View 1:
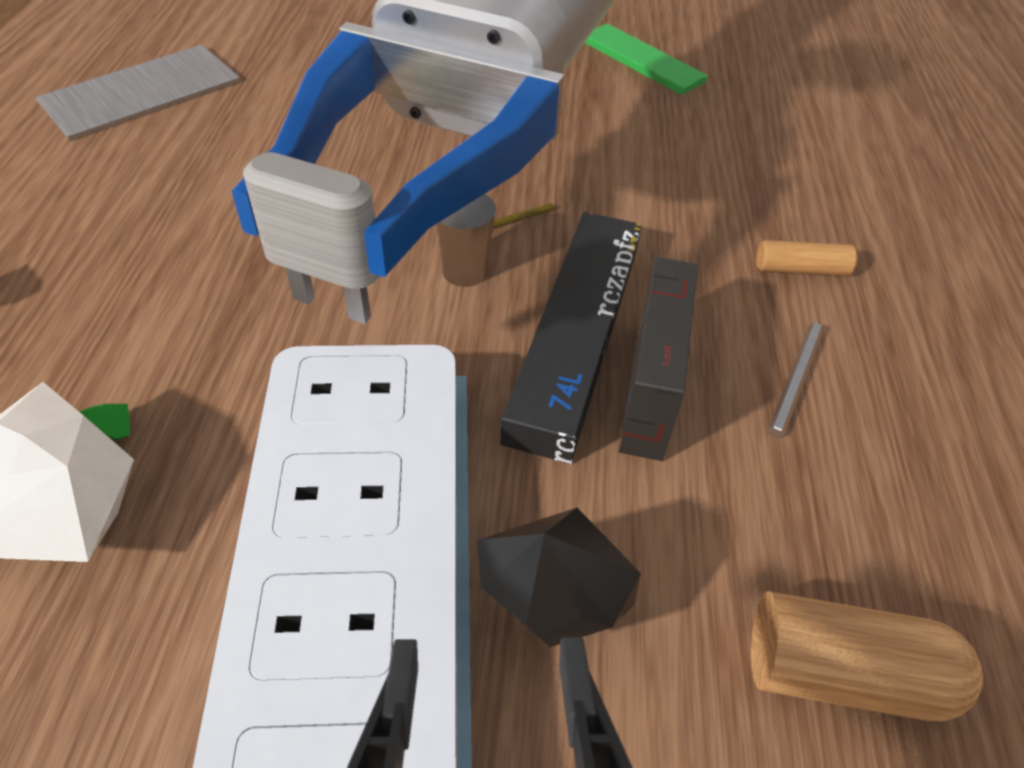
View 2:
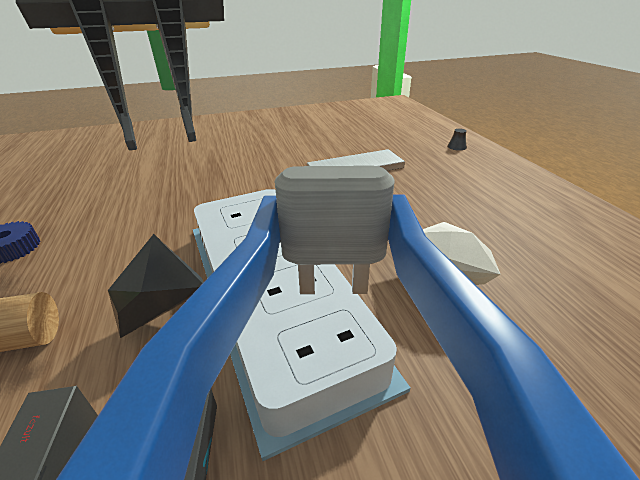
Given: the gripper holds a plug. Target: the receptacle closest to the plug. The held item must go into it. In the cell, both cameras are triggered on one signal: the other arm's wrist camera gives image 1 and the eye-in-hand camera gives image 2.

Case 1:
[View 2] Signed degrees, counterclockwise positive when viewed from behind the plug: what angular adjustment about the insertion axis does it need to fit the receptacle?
+25

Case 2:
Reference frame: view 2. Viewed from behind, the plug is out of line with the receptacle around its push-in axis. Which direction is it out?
Clockwise

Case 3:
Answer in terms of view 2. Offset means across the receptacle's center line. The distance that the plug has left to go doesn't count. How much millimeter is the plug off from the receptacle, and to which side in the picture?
3.7 mm to the right

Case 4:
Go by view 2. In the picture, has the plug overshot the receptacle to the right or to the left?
It has overshot to the right.

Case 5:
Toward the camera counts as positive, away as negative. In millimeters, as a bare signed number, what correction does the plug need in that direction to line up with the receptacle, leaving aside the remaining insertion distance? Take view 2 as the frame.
-2.9

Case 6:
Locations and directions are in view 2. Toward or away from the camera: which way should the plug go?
Away from the camera

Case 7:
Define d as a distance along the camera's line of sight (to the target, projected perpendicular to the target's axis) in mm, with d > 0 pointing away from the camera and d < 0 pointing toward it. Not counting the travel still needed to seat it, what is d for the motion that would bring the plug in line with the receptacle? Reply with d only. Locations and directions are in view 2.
2.9
